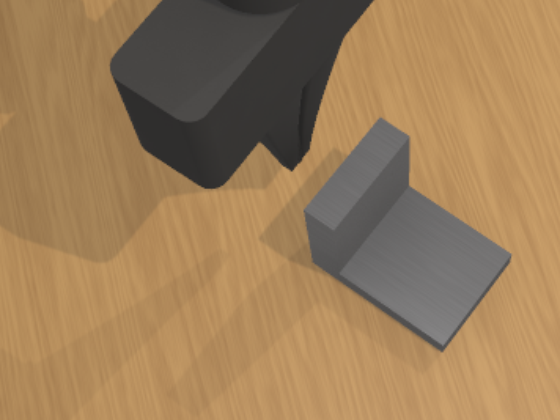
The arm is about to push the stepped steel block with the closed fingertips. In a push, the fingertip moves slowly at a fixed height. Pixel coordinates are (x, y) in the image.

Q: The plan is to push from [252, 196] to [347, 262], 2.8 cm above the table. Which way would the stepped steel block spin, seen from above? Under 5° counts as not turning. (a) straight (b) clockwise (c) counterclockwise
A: c
